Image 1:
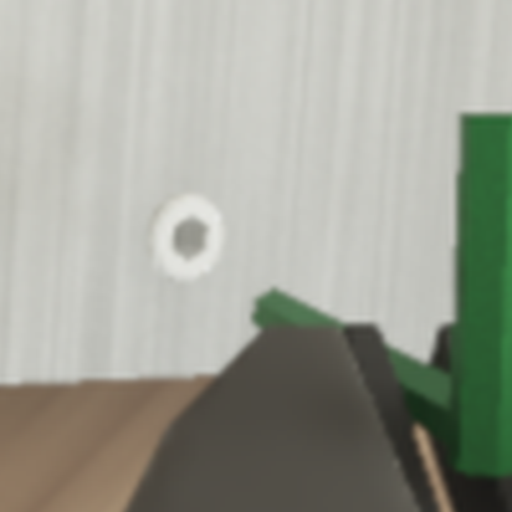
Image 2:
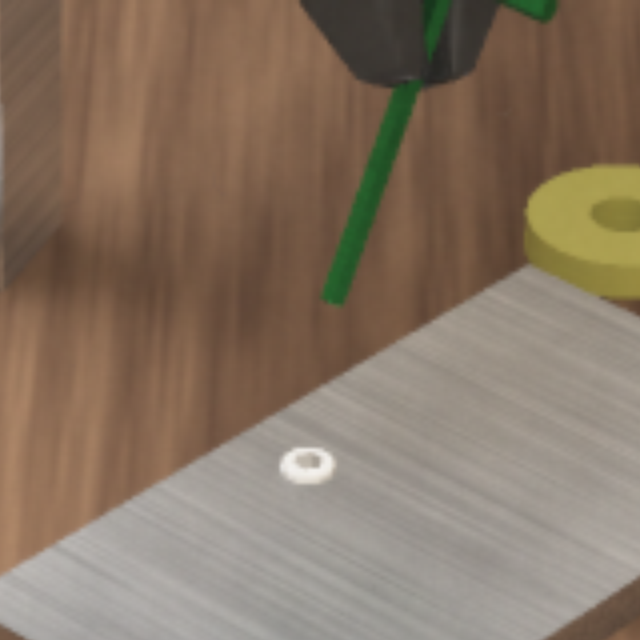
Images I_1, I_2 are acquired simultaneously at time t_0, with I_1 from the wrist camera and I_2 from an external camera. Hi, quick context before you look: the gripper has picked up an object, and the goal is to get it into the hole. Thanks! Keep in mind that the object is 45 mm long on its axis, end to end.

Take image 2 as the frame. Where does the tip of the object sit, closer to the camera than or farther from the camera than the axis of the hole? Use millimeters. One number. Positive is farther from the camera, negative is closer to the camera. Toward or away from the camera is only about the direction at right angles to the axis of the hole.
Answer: 6.9
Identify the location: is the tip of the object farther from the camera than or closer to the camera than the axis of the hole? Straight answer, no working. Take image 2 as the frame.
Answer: farther
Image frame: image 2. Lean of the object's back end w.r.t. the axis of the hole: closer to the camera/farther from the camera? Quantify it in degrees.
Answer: farther, 19°
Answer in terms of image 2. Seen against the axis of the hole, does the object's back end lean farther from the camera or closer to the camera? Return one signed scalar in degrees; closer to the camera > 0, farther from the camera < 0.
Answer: -19
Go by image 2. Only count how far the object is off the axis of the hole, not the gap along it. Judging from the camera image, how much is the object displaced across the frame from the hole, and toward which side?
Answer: 2.2 mm toward the right
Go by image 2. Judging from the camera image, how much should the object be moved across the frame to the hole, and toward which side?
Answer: 2.2 mm toward the left
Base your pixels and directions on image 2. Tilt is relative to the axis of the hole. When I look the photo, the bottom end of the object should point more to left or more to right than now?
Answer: right
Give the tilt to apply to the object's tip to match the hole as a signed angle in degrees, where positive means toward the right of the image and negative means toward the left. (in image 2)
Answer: +17°
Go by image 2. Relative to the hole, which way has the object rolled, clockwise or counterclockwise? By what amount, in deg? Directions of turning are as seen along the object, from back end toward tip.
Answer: Unclear from this view: probably between 3° clockwise and 28° counterclockwise. A closer look or another angle would help.
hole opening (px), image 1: (190, 237)
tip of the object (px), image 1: (273, 311)
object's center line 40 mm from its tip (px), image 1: (461, 417)
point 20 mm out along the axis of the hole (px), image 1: (358, 272)
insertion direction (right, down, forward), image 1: [-0.43, -0.13, 0.90]
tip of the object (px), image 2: (332, 301)
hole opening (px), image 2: (308, 460)
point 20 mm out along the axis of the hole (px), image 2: (313, 325)
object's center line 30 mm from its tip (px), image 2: (412, 72)
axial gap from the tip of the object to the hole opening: 19.2 mm
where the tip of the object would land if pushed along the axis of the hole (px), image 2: (326, 431)
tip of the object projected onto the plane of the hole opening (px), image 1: (118, 273)
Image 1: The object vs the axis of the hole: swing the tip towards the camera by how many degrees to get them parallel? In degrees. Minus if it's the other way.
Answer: 25
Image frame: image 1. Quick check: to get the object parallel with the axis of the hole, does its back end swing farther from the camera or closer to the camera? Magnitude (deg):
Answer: farther, 25°
